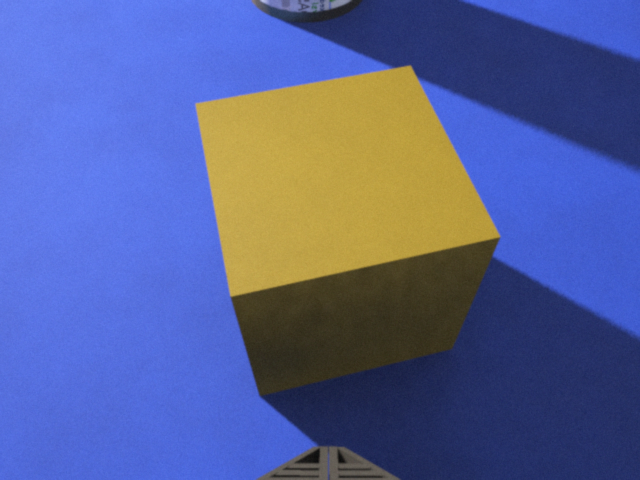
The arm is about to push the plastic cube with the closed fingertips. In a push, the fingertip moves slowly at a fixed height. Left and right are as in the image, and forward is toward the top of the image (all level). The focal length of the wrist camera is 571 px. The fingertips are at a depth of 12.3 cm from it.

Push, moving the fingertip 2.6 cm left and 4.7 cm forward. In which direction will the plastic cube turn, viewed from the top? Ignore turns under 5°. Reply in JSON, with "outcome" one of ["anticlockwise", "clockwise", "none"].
{"outcome": "clockwise"}

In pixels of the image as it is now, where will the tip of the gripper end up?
(227, 275)

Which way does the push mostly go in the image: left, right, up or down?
up

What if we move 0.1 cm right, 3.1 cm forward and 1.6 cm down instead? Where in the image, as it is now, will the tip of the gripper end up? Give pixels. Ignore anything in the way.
(330, 357)
